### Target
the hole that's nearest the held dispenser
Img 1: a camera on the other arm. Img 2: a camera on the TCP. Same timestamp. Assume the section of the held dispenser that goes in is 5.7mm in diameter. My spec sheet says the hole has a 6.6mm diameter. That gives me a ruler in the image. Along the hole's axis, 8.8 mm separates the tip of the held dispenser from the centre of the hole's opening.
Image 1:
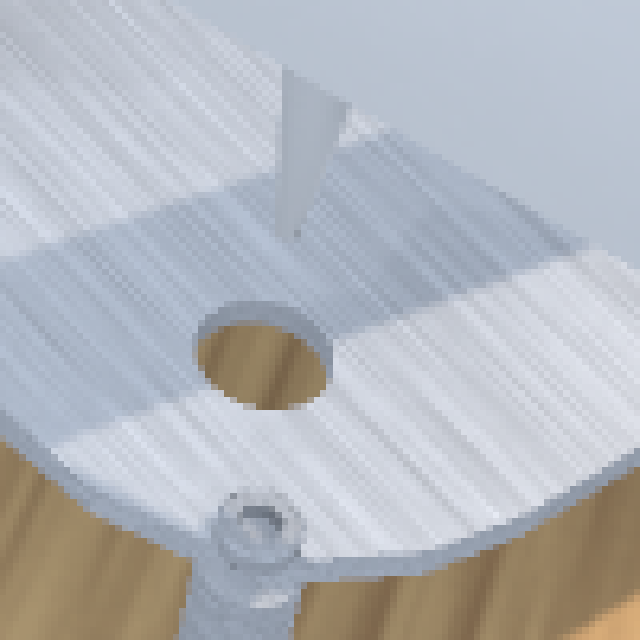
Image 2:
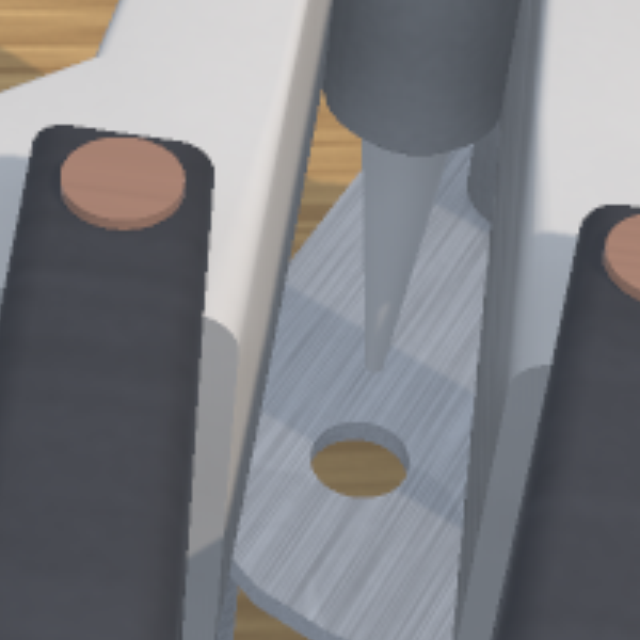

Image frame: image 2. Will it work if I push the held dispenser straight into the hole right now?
Yes. It's lined up and straight, so guide it straight in.
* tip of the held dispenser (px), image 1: (286, 232)
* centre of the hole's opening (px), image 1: (264, 354)
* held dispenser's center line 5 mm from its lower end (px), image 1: (302, 160)
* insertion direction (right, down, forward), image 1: [0.00, 0.72, 0.70]
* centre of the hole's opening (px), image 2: (360, 459)
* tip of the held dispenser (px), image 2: (374, 366)
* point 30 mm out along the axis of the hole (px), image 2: (409, 114)
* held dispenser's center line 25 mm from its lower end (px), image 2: (417, 60)
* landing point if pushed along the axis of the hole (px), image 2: (361, 456)
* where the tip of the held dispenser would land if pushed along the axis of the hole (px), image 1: (260, 350)
